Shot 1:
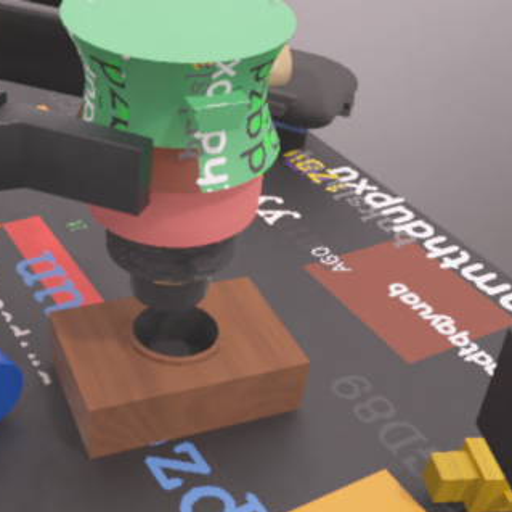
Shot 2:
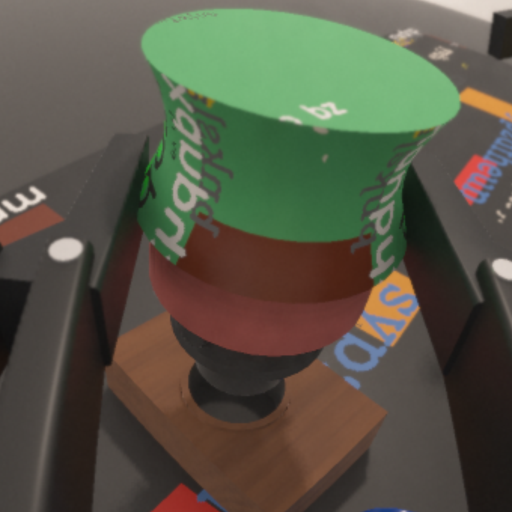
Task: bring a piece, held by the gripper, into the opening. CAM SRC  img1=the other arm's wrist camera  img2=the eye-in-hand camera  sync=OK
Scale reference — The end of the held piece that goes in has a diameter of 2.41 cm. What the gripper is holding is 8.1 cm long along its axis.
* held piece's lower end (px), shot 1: (169, 287)
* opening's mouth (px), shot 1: (175, 328)
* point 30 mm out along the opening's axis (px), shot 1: (181, 248)
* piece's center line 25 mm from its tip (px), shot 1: (171, 217)
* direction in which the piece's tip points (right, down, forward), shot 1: [-0.05, 0.70, 0.71]
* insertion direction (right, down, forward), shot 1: [-0.07, 0.72, 0.69]
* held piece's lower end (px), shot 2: (240, 359)
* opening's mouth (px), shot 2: (236, 382)
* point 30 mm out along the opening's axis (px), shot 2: (247, 310)
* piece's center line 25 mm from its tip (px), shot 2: (255, 291)
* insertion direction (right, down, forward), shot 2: [-0.11, 0.83, 0.55]
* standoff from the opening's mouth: 14.8 mm
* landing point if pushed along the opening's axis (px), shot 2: (236, 391)
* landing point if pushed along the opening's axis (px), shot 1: (166, 325)
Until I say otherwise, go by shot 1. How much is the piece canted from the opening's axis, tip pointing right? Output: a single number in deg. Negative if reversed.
1
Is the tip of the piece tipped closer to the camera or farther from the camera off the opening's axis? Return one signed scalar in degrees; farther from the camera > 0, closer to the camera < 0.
2
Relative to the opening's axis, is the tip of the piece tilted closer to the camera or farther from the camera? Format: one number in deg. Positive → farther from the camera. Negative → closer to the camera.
2
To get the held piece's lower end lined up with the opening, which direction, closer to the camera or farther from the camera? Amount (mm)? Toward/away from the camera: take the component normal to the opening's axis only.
1.4 mm closer
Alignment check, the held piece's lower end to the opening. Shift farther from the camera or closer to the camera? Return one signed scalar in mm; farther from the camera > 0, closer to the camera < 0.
-1.4
